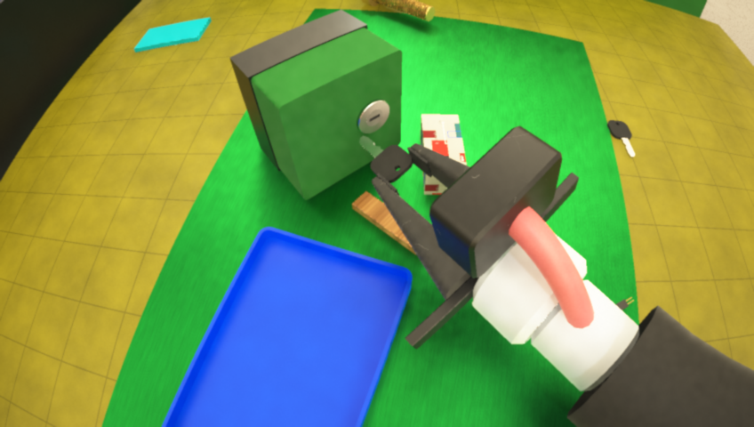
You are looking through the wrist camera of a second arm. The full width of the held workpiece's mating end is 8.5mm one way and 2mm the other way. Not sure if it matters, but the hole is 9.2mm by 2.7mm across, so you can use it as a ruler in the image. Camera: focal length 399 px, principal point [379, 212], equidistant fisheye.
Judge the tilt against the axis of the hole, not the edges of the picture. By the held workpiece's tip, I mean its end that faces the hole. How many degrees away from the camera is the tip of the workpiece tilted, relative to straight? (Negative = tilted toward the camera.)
9°

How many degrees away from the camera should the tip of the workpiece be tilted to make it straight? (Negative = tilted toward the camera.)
-9°

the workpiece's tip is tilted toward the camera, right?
no

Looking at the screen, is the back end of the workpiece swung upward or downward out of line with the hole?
upward

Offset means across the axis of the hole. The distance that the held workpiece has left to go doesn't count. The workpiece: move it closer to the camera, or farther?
Farther

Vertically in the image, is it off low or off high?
Low

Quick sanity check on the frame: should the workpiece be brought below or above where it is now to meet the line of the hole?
Above
